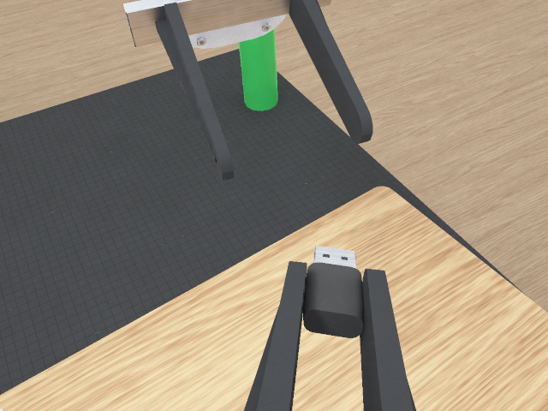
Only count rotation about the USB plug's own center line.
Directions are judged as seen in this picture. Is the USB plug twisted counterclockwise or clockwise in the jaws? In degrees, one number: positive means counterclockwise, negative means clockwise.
-3
